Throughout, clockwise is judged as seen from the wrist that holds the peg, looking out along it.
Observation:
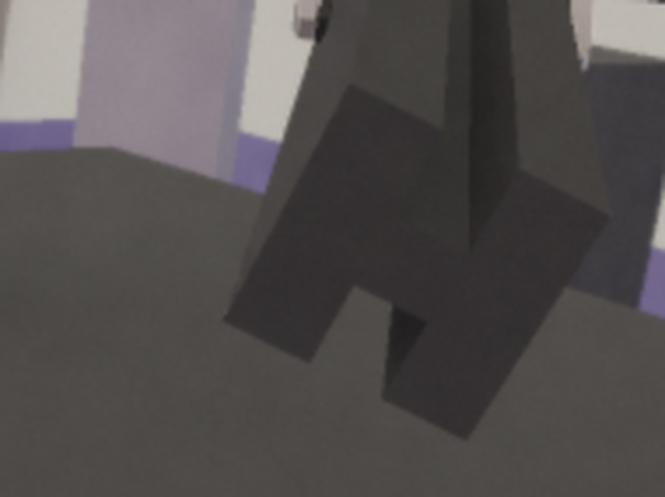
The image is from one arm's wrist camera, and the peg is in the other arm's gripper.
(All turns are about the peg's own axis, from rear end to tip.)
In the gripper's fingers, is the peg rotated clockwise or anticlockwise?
anticlockwise
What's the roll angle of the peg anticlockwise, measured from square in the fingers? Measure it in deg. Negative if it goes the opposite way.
19
